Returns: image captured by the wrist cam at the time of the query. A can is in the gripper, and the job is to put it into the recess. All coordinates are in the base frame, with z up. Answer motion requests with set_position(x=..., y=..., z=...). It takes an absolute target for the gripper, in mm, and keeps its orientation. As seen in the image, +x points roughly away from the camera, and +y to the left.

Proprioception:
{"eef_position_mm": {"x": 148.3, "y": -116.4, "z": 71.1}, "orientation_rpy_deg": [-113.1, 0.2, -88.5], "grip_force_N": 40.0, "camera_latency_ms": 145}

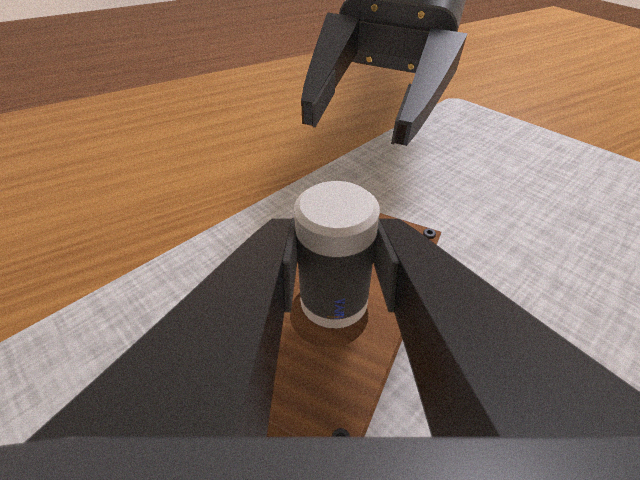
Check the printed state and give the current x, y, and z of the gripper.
{"x": 148.3, "y": -116.4, "z": 71.1}
